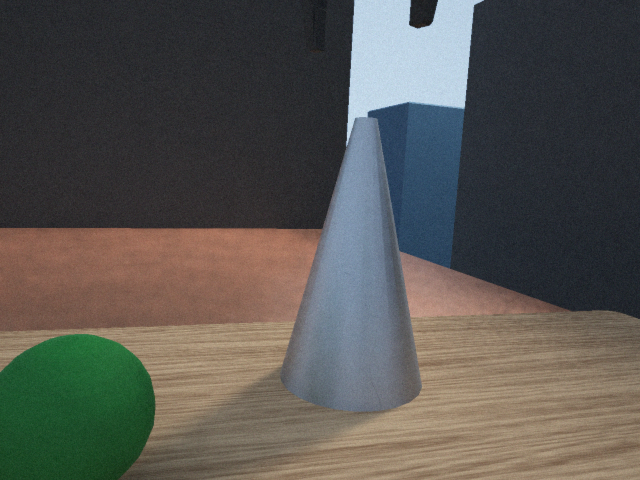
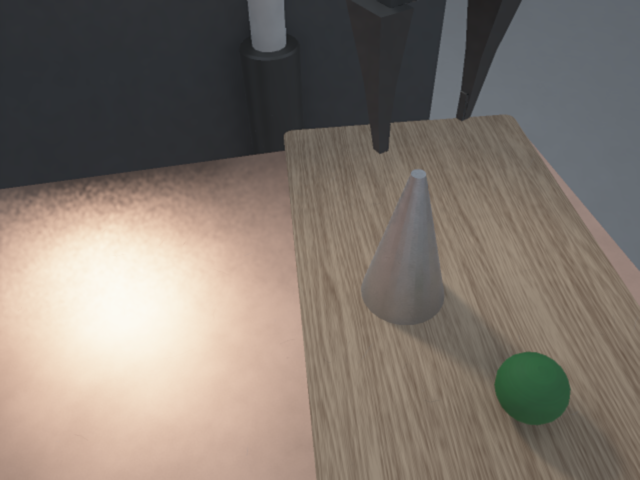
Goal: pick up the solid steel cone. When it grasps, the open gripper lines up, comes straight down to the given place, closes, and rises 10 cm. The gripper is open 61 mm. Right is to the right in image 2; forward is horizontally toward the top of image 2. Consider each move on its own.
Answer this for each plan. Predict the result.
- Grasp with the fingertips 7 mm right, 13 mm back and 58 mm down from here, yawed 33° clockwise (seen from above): The fingers miss it, and close on air.
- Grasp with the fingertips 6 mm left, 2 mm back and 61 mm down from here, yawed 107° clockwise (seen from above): It slips out of the fingers as they lift.
